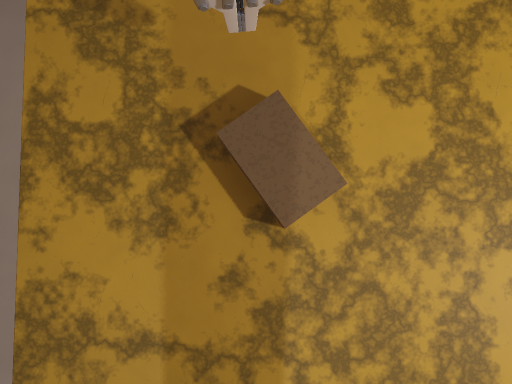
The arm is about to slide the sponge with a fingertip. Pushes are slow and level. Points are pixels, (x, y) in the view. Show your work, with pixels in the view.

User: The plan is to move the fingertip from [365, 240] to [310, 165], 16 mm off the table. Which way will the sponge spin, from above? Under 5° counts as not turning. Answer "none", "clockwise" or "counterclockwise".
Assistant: Center of mass: [280, 160]
Looking along the push, its line passes 18 mm right of the center of mass.
Pushing on the right turns it counterclockwise.
Answer: counterclockwise
